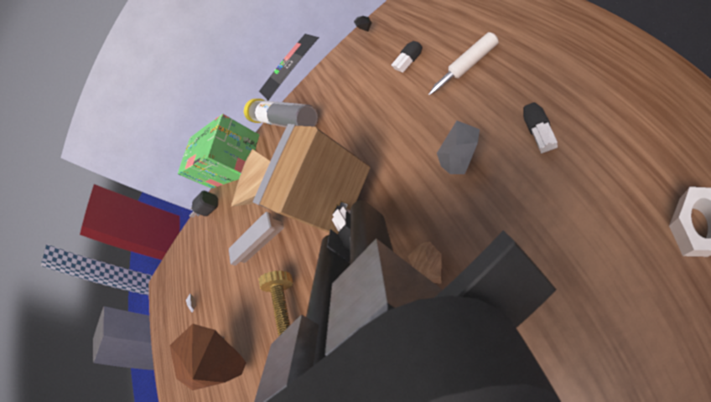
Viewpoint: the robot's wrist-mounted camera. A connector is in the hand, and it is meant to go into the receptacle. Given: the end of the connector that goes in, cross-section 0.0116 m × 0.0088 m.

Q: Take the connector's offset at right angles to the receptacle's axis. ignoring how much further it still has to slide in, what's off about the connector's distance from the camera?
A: it's too close
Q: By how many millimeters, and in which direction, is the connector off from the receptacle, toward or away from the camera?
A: 3.0 mm toward the camera
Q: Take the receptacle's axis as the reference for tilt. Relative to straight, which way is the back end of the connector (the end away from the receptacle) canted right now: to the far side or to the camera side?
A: Camera side
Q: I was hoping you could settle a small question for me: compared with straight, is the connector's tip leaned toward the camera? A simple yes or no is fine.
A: No
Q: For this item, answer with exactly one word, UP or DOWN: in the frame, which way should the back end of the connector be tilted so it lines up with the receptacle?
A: UP
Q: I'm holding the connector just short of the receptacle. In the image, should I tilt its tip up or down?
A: Down
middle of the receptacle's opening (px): (340, 211)
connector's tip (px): (340, 214)
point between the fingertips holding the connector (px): (352, 231)
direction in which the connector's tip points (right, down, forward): [-0.38, -0.58, 0.72]
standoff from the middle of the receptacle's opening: 4.0 mm
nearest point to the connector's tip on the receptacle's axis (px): (344, 213)
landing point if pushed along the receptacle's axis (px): (336, 213)
